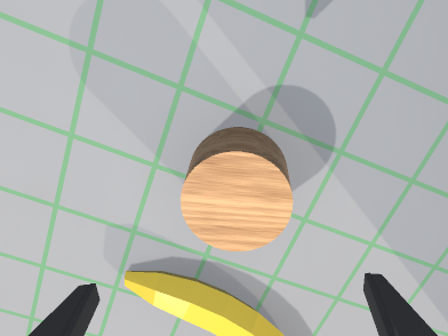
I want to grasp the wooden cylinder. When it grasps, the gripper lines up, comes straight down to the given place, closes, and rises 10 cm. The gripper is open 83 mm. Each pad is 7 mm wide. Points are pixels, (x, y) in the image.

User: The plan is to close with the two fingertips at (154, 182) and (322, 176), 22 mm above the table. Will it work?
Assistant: Yes
